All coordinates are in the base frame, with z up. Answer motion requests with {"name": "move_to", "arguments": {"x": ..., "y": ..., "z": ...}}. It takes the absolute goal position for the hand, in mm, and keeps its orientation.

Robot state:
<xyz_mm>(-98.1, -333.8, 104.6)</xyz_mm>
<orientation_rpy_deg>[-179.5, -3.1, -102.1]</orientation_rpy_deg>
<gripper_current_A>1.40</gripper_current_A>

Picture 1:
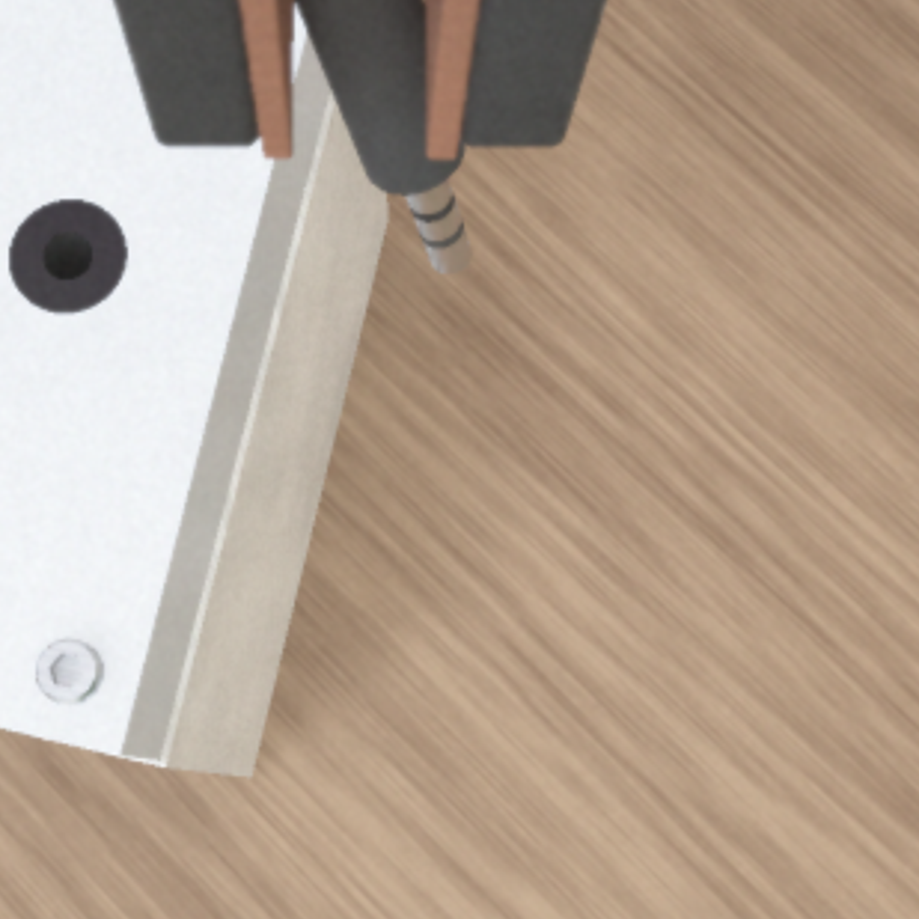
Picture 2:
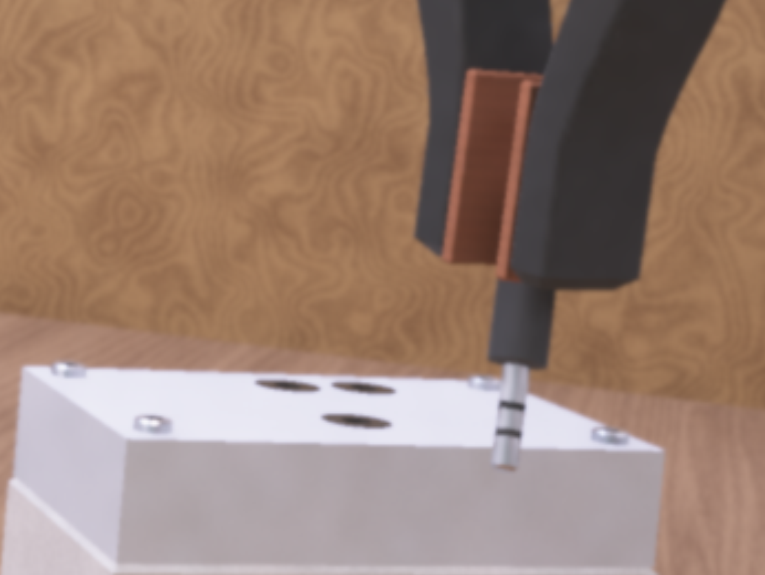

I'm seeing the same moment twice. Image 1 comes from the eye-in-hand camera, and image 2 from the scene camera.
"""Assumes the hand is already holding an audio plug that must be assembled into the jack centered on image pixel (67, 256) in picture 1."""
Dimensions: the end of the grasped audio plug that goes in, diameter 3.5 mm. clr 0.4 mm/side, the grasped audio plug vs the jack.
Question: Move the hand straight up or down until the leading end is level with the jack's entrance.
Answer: {"name": "move_to", "arguments": {"x": -98.1, "y": -333.8, "z": 104.1}}
